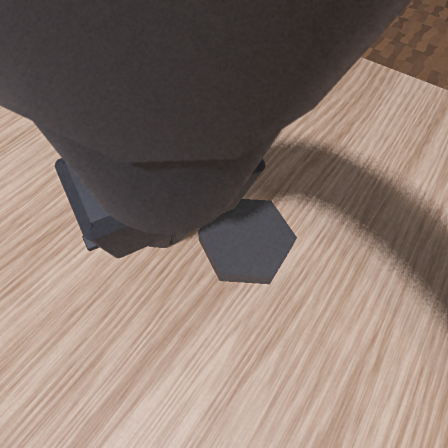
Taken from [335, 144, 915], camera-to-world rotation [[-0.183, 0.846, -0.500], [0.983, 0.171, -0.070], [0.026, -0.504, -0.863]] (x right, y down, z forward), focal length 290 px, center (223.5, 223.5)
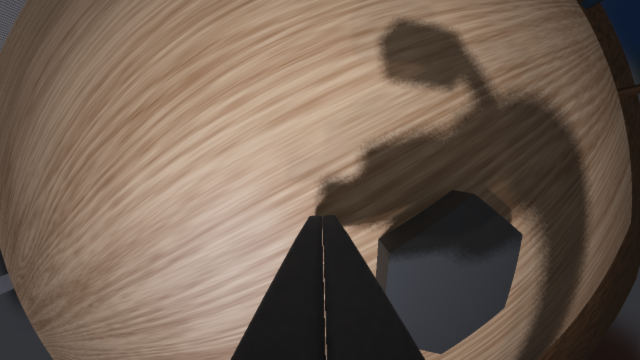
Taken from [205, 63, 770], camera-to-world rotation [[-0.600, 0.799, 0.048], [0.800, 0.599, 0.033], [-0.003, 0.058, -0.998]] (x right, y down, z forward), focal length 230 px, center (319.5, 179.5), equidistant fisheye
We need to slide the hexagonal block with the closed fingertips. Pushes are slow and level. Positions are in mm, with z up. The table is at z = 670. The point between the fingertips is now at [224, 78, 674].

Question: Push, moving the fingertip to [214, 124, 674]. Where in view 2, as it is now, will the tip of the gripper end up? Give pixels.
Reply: [411, 261]

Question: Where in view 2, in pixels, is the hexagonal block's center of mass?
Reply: [451, 280]

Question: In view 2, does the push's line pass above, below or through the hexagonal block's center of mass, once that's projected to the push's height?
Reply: Through it

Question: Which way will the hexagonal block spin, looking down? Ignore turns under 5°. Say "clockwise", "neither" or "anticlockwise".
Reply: neither

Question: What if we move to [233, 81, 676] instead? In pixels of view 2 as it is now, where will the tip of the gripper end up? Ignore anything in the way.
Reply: [313, 245]
